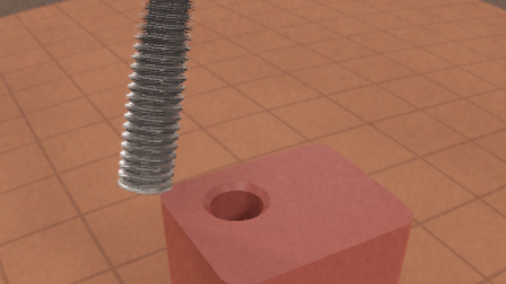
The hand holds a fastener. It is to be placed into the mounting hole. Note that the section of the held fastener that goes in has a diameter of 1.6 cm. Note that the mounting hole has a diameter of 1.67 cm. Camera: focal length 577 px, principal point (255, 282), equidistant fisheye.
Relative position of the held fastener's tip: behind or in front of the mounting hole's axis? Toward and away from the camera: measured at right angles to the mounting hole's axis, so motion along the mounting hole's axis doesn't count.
in front
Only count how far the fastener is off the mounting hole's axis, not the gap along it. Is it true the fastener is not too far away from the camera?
Yes
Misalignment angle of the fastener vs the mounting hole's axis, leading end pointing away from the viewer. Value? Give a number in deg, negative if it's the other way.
-15
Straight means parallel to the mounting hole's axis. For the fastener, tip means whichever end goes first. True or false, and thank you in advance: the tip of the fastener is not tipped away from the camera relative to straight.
True
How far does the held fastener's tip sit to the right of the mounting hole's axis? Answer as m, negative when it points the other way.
-0.026
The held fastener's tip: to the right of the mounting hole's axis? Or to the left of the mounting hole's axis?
left
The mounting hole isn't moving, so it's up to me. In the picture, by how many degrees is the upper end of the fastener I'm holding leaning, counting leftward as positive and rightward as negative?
-12°
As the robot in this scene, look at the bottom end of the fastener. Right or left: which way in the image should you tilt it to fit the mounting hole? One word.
right
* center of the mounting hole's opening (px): (236, 200)
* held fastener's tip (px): (144, 186)
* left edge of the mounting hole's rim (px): (209, 202)
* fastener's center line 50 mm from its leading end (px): (168, 7)
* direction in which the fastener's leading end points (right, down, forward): [-0.17, 0.88, 0.45]
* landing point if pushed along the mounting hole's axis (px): (149, 221)
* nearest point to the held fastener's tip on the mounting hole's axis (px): (235, 165)
